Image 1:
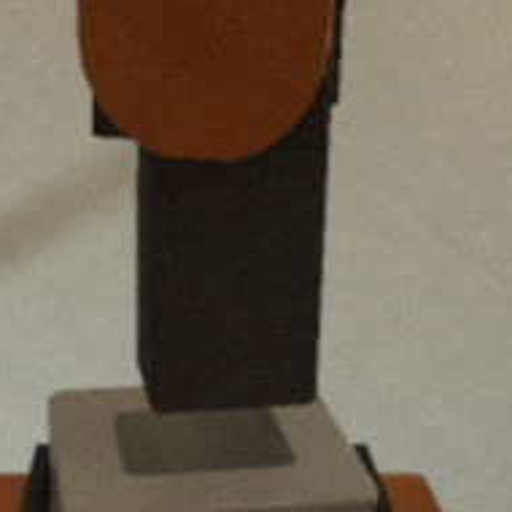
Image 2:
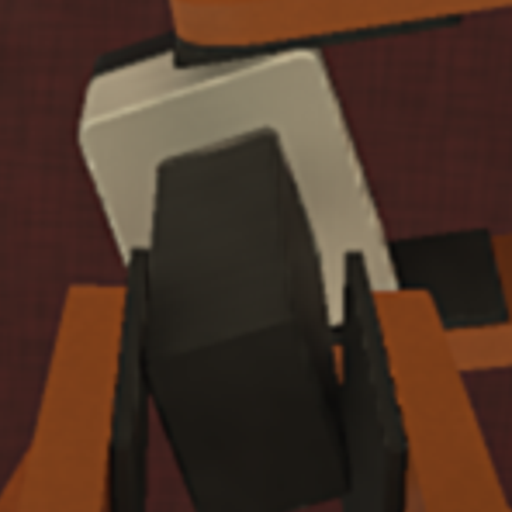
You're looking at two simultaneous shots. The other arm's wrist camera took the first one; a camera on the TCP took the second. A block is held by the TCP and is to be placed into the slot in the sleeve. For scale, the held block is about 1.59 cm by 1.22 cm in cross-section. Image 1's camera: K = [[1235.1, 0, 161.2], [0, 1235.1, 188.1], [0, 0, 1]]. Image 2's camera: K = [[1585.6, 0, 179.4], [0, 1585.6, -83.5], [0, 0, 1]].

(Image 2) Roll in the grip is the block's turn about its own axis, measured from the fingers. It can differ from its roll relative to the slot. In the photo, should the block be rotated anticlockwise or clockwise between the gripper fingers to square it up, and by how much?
It should be rotated 20° clockwise between the fingers.
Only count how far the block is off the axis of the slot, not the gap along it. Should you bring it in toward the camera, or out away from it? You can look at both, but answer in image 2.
Out away from it
